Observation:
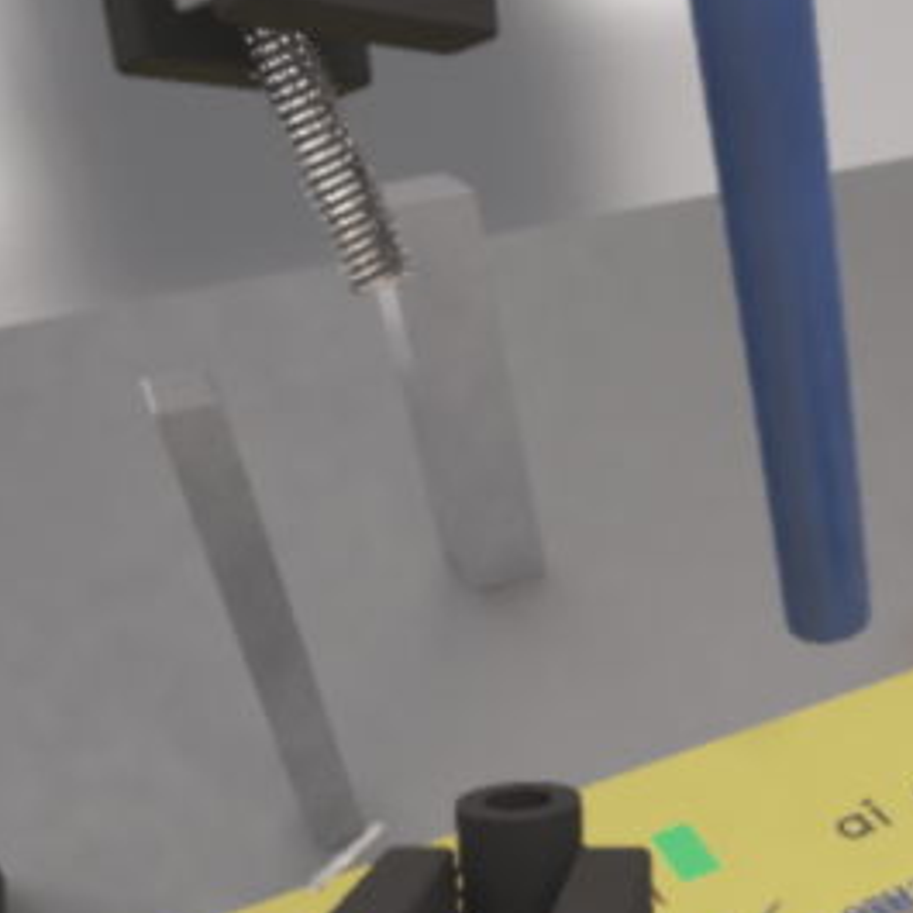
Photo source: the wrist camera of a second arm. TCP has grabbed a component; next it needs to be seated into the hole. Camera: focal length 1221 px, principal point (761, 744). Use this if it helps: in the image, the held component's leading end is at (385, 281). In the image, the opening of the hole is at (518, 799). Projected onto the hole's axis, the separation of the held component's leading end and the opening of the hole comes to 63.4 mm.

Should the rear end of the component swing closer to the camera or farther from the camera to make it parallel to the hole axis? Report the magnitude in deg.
16° farther

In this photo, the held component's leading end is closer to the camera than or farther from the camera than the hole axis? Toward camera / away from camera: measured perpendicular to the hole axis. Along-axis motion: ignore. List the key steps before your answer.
Tip at (385, 281), hole at (518, 799)
Gap along the axis ≈ 63.4 mm
Pushed straight in, it lands at (428, 825)
Its miss has a component of 18.5 px closer to the camera
Scale that way ≈ 2.35 px/mm
Offset = 18.5 / 2.35 = 7.9 mm
Answer: Closer

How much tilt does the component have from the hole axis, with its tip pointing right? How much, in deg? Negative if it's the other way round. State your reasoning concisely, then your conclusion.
Tip at (385, 281)
20 mm back along its center line: (296, 84)
If it were straight, that would be at (369, 80)
The difference has a component of 70.2 px left
At about 10.13 px/mm, that's 70.2 / 10.13 = 6.9 mm
Its rear end leans asin(6.9 / 20) = 20° that way, so its tip points right
Answer: 20

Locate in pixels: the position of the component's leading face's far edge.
(383, 276)

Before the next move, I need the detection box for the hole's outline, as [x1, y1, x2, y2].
[482, 789, 554, 810]

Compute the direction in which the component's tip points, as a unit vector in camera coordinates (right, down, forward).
[0.28, 0.79, 0.55]

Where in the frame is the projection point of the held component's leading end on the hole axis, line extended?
(488, 290)

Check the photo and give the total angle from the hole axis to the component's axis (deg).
25
